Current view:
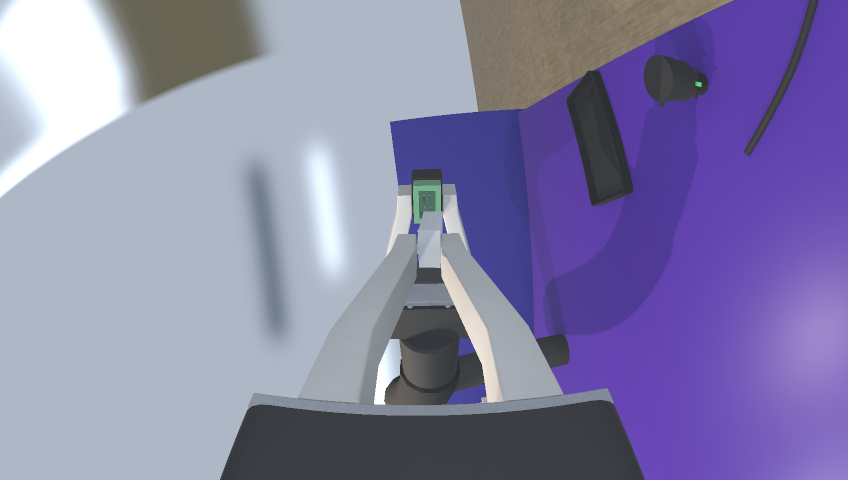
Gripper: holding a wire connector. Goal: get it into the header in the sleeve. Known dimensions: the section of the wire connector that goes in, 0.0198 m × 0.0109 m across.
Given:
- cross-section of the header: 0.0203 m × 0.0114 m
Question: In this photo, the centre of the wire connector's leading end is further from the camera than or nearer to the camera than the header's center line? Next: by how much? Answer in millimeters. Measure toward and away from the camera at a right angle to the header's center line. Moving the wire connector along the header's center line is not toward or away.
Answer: Nearer, 0.3 mm

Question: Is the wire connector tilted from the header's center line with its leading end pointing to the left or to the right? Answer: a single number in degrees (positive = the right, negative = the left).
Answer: 5

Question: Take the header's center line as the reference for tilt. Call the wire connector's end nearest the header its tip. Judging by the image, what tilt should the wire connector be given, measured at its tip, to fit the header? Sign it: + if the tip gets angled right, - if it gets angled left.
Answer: -5°

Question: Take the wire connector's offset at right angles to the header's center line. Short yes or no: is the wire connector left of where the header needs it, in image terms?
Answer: No

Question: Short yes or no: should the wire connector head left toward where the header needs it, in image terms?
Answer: Yes

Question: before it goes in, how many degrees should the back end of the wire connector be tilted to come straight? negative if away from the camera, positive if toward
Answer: -2°

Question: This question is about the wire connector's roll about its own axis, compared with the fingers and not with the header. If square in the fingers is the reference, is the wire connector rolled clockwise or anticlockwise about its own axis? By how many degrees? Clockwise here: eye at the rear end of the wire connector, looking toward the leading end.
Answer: 0°
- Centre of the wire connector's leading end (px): [433, 227]
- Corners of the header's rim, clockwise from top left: [418, 191], [435, 190], [435, 218], [419, 218]
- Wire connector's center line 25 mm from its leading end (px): [430, 245]
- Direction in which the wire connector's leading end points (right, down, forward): [0.09, -0.43, 0.90]
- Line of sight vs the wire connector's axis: 23°
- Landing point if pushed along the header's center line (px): [432, 204]
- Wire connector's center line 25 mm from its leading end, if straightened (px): [434, 247]
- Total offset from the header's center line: 3.3 mm
